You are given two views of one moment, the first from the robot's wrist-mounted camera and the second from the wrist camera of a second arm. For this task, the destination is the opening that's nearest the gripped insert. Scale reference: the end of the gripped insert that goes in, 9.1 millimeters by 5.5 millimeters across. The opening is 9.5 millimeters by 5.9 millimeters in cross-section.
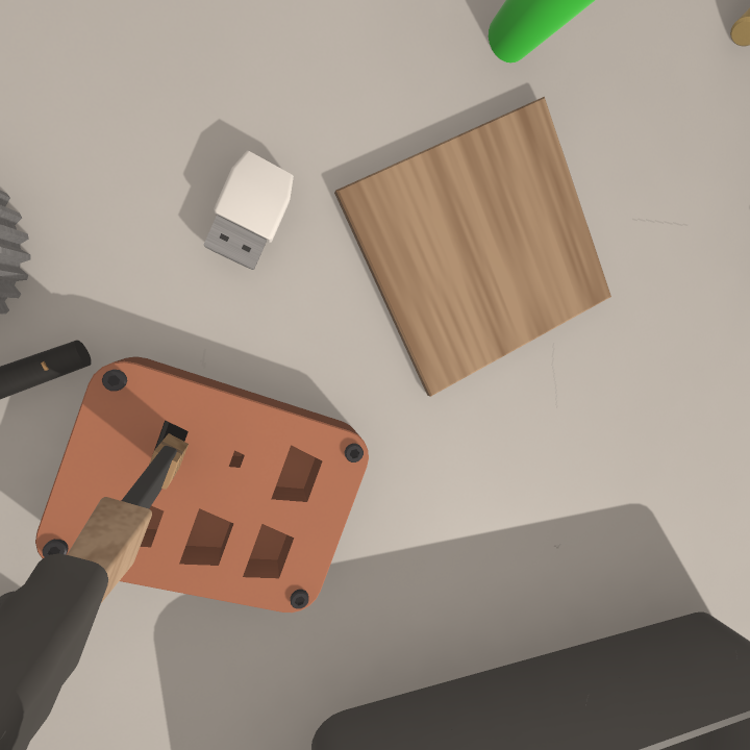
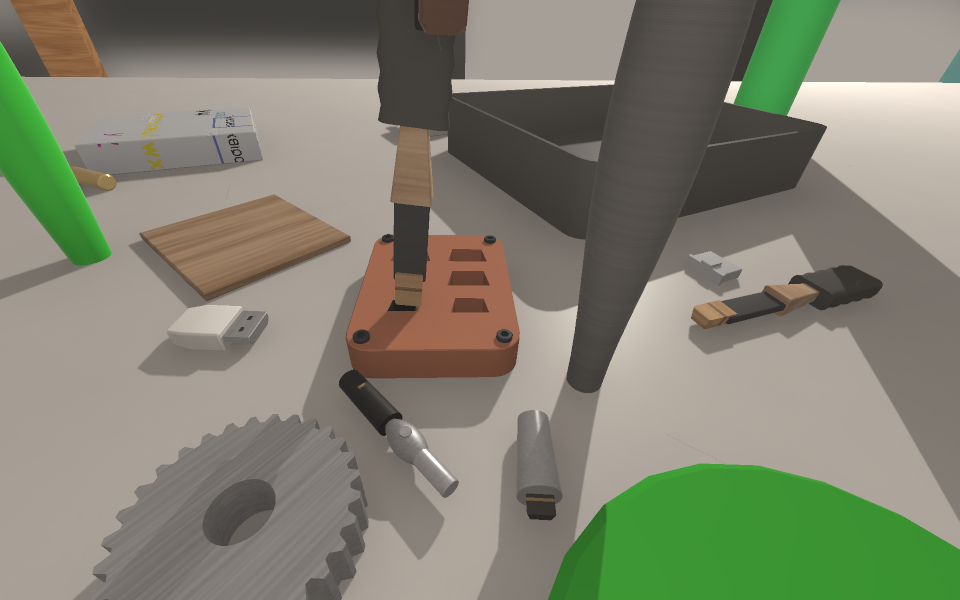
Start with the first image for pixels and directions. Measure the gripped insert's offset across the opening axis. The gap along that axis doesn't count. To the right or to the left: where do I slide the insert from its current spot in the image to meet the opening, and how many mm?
To the left, 0.8 mm

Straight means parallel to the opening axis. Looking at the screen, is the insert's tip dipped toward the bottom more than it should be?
No

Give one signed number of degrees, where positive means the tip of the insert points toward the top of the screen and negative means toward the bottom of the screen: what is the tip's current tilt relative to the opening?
4

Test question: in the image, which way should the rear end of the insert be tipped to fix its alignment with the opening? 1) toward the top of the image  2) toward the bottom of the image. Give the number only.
1

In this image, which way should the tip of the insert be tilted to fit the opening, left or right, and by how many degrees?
Left, 5 degrees

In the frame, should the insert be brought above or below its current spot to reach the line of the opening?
Above

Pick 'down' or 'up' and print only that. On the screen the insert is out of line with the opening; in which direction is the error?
down
